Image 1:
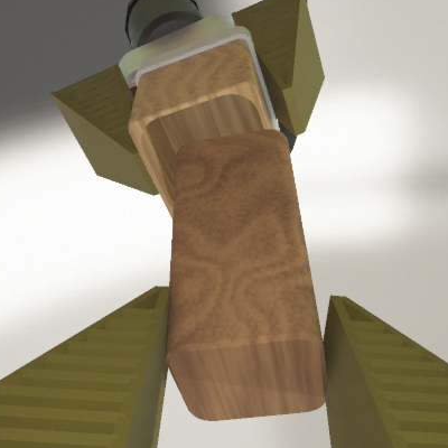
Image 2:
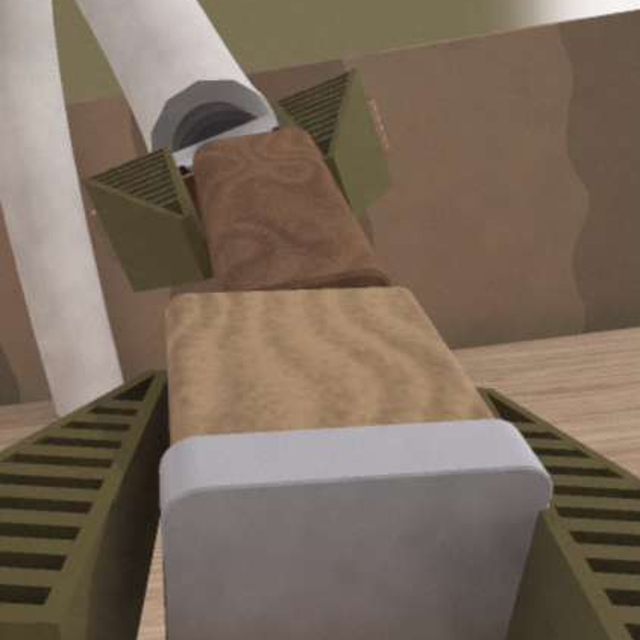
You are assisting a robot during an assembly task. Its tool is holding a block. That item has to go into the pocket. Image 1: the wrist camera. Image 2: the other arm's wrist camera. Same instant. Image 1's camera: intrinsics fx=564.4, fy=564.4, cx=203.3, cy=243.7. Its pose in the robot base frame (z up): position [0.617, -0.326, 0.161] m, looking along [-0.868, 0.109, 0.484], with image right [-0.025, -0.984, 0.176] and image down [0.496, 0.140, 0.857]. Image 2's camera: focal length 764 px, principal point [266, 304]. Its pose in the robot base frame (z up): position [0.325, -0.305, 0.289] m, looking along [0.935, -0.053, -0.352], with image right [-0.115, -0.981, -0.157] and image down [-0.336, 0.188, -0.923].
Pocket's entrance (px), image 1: [210, 159]
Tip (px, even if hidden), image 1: [237, 177]
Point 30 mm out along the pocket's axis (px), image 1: [211, 212]
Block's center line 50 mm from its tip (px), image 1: [246, 315]
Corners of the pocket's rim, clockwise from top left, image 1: [131, 127], [249, 85], [284, 189], [177, 221]
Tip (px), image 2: [315, 346]
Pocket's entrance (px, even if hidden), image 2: [287, 394]
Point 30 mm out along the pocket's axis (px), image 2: [264, 313]
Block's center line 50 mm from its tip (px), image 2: [268, 220]
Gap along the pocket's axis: 17.0 mm
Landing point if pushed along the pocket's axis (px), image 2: [333, 395]
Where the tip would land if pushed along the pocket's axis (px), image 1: [234, 149]
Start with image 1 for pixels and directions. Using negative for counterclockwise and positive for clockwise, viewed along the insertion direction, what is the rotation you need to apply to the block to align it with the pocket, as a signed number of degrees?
-8.6°
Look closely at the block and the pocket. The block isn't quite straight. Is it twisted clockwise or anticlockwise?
clockwise
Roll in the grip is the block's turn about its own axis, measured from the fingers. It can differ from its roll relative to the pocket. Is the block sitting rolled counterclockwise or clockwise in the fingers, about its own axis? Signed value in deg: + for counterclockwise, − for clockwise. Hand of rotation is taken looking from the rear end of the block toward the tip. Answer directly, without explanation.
+12.2
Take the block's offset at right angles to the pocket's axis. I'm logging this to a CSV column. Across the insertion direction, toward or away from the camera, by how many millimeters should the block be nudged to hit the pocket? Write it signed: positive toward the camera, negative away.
-3.0
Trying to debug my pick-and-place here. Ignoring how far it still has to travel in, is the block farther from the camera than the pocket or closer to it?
Closer
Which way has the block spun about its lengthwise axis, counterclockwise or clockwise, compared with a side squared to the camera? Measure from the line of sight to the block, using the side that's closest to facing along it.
Counterclockwise
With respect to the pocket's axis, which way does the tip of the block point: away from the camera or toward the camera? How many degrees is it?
Toward, 8.4°
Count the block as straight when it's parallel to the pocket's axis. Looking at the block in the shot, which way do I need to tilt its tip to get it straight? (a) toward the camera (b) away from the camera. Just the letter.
b
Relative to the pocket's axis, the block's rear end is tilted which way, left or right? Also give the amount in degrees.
Left, 0.6°
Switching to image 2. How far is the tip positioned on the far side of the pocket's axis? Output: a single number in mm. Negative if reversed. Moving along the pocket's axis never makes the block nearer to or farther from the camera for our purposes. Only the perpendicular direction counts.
+3.3
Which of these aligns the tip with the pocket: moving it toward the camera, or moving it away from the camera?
Toward
